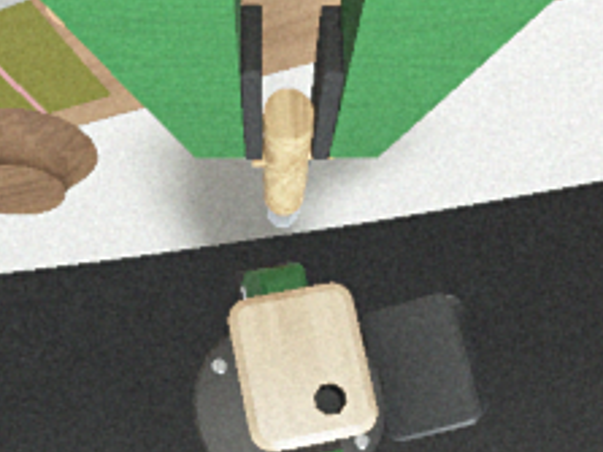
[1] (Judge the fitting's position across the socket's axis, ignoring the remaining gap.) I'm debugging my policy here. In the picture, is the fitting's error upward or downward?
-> Upward

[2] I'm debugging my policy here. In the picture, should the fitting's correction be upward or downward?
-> Downward

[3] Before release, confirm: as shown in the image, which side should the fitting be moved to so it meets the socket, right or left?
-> Right

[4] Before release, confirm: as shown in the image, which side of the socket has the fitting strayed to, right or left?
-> Left

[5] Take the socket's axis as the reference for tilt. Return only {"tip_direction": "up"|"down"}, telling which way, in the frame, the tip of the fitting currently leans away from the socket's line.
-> {"tip_direction": "up"}
